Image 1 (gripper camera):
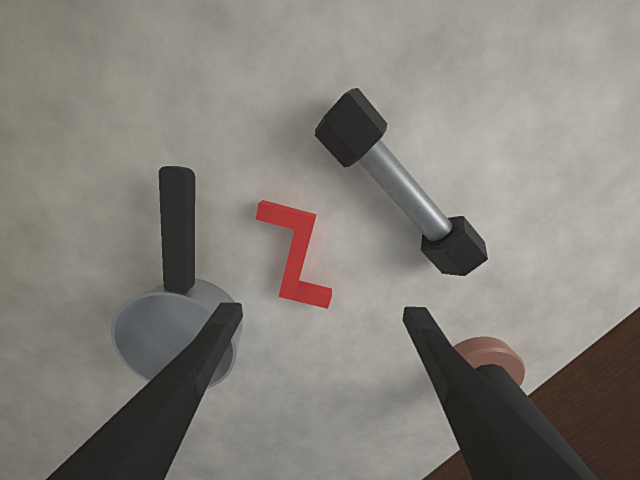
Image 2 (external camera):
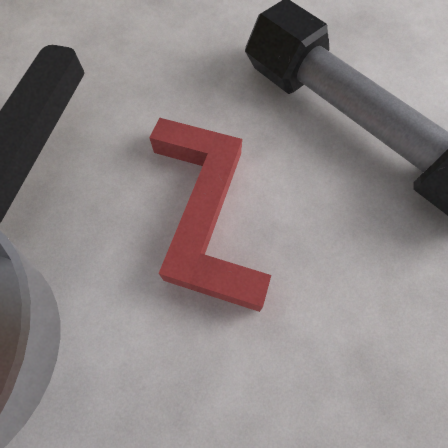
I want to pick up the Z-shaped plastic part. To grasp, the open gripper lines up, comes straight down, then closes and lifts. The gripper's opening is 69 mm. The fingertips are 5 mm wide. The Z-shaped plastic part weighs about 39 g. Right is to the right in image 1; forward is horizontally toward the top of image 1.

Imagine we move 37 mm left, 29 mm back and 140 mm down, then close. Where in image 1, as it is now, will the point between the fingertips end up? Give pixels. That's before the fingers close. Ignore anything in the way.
(288, 251)

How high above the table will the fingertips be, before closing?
5 mm

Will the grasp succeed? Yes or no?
Yes

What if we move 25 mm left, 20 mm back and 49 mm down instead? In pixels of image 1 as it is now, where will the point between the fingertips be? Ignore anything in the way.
(285, 291)

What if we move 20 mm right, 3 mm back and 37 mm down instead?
(357, 277)

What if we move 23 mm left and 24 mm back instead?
(272, 353)

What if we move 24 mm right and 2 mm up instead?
(379, 315)
